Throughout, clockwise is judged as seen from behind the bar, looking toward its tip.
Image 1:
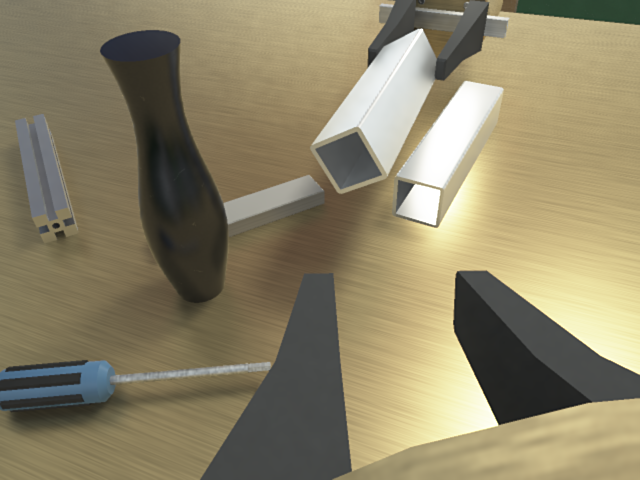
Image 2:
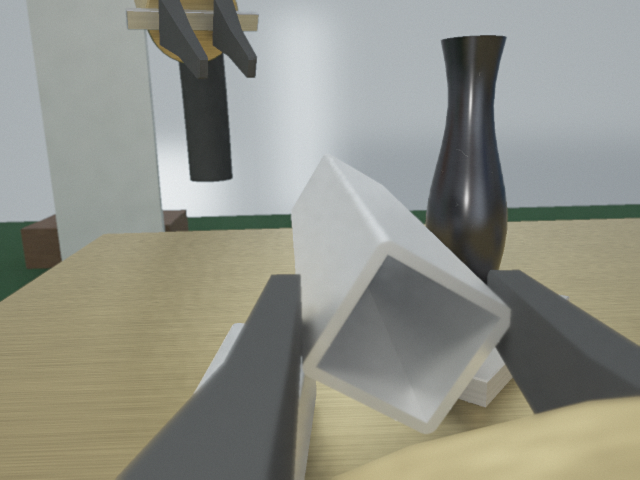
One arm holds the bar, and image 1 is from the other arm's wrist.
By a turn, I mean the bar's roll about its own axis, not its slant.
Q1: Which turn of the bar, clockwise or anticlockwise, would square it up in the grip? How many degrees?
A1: 32° anticlockwise
